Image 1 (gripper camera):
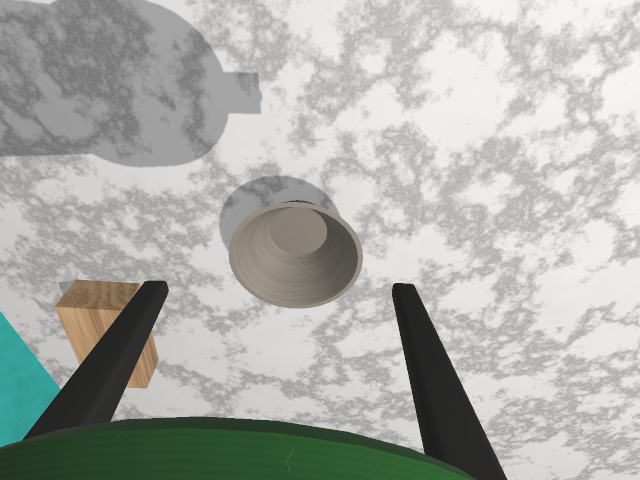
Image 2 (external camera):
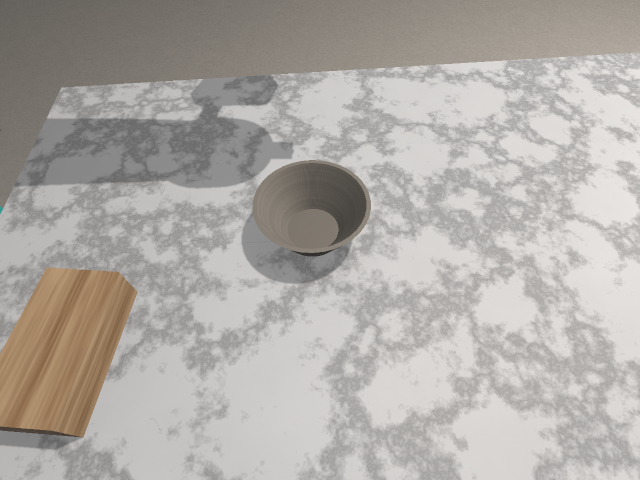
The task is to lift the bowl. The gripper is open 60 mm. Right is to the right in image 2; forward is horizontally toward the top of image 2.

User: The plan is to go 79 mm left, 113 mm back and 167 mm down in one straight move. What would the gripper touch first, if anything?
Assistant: The bowl
